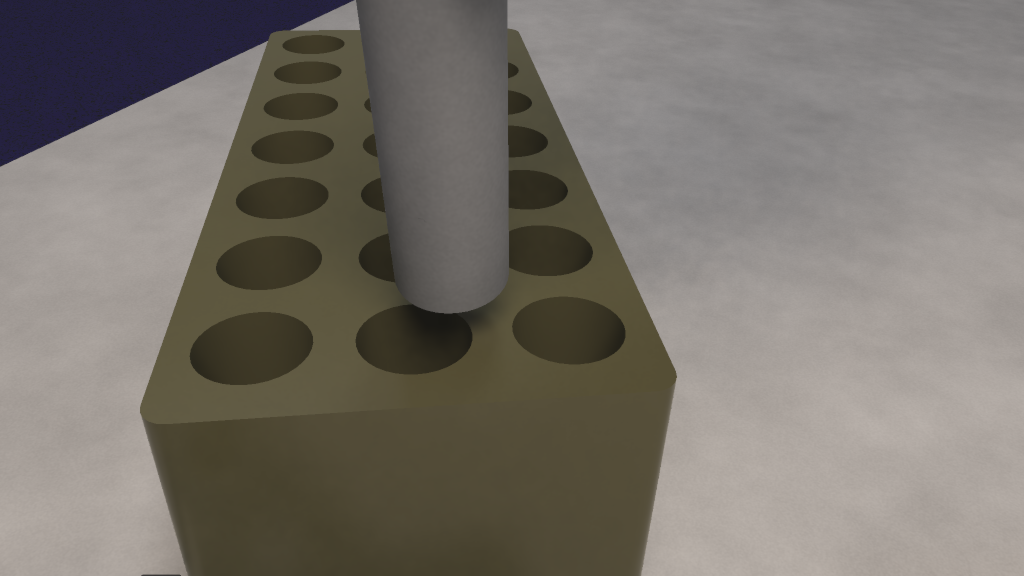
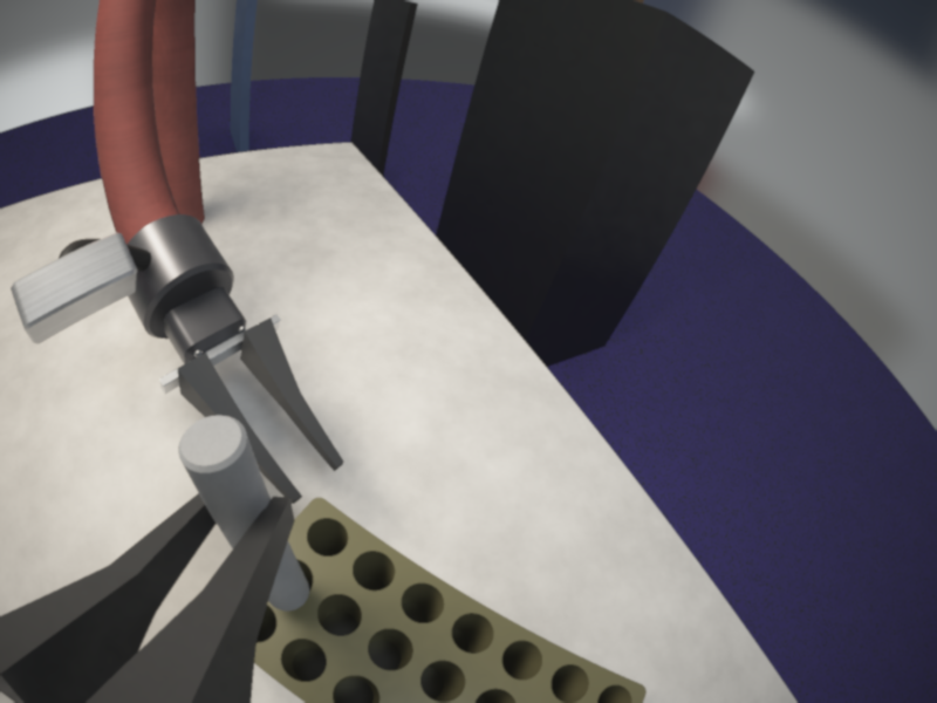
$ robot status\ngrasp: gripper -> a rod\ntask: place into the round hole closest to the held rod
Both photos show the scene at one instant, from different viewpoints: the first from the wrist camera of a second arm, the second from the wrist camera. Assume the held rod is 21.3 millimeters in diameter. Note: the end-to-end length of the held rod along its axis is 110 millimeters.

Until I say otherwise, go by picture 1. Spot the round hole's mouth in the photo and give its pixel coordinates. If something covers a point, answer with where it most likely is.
[414, 337]
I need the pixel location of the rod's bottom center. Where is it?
[452, 277]
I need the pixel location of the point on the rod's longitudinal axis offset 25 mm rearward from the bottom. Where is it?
[444, 168]
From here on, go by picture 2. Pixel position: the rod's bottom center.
[287, 591]
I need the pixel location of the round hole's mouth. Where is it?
[291, 578]
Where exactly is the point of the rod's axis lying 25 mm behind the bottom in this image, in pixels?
[275, 569]
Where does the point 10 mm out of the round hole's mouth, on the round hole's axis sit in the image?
[289, 573]
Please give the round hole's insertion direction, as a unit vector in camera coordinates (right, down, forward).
[-0.24, 0.67, 0.70]
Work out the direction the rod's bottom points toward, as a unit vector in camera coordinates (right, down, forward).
[-0.11, 0.78, 0.62]
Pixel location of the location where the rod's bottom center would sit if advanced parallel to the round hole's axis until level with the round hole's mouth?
[289, 595]
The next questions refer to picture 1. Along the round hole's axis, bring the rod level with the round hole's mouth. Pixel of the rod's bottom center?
[452, 320]
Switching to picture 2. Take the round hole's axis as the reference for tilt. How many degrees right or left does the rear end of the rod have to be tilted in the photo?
7.5° right.
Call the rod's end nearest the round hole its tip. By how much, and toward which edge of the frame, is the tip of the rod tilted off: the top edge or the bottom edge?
8.0° toward the bottom edge
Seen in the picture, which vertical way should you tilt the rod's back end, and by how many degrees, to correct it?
Down, 8.0°
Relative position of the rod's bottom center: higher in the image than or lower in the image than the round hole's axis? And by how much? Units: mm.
8.9 mm lower
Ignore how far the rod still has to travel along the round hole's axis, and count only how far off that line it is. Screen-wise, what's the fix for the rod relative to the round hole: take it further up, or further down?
Take it further up on the screen.
